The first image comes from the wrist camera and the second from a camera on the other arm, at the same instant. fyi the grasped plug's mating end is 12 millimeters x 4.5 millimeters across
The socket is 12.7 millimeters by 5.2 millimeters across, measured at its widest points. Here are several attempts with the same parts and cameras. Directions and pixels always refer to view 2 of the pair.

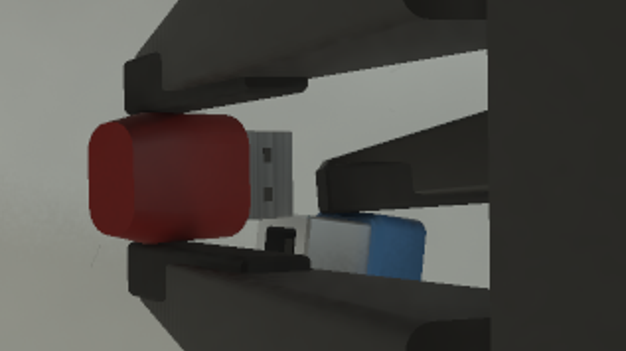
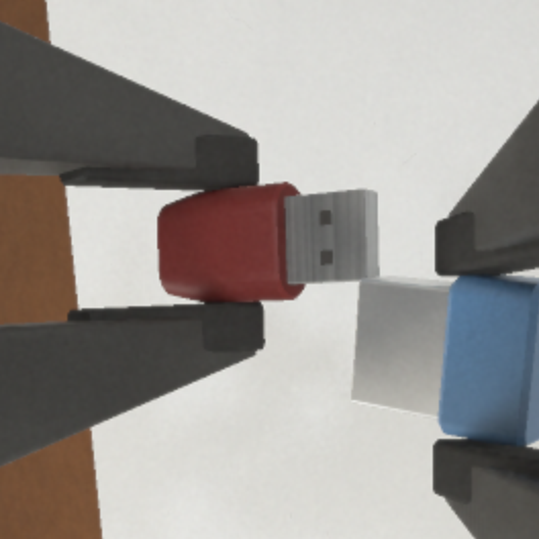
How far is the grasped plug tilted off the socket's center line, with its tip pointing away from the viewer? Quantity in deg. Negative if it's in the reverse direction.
5
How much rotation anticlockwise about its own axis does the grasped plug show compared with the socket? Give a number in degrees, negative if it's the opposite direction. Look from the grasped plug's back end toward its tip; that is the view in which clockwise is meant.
2
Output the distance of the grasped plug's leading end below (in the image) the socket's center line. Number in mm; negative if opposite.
-13.6

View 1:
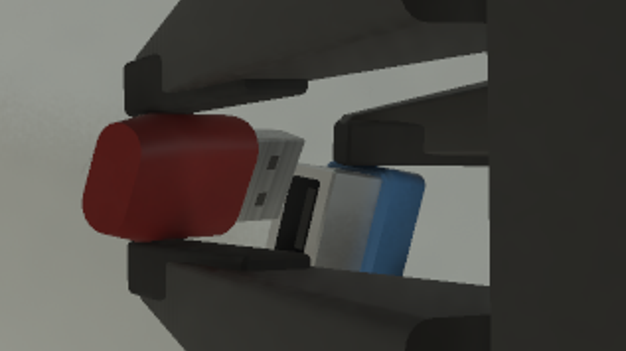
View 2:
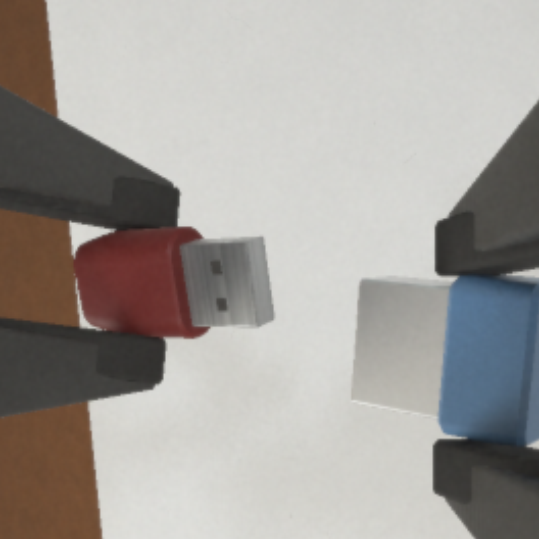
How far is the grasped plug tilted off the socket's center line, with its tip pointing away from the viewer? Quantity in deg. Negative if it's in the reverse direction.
-1
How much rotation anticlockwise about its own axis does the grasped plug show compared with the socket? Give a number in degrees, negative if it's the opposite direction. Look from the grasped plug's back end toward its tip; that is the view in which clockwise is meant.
-10
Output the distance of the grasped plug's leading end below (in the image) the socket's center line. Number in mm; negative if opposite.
-5.7

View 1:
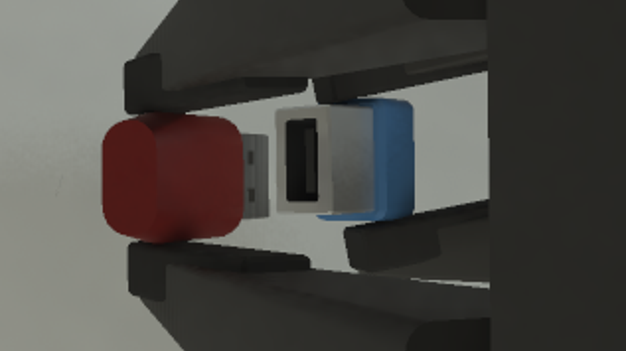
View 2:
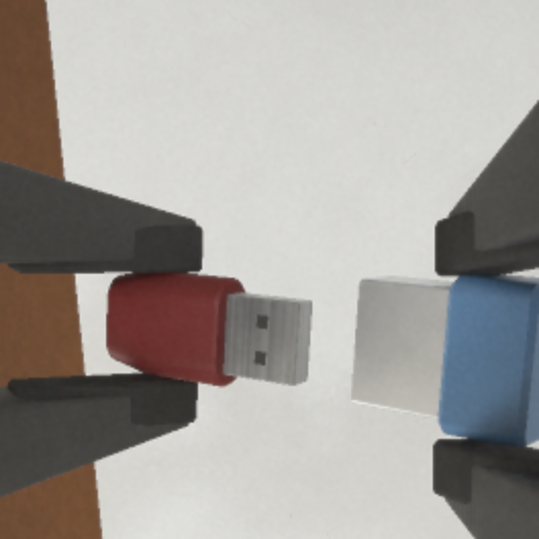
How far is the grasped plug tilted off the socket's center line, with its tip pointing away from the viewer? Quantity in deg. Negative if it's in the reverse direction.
7
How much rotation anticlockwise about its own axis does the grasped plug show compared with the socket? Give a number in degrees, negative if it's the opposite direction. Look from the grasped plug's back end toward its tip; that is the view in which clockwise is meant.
0
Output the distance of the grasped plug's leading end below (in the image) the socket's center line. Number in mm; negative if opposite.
2.0
